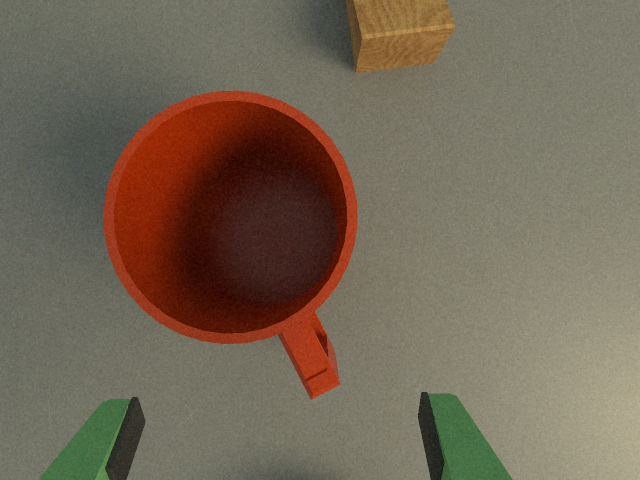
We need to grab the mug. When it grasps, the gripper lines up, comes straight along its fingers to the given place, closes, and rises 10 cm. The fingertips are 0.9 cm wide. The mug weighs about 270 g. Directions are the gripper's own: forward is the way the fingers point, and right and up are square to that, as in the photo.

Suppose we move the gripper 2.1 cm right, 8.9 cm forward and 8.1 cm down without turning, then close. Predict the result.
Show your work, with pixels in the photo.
Open fingertips: (274, 365) and (414, 362)
Their height above the table: 3.1 cm
Way in: clear.
The fingers overlap it by 0.5 cm from their tips.
They only catch its edge, so the first finger pushes it aside.
Answer: A finger catches its edge, and pushes it aside.

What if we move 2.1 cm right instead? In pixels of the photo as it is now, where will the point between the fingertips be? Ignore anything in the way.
(365, 404)

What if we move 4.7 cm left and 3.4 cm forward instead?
(129, 316)

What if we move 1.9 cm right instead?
(360, 404)

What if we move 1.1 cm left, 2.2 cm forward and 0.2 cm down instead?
(247, 347)
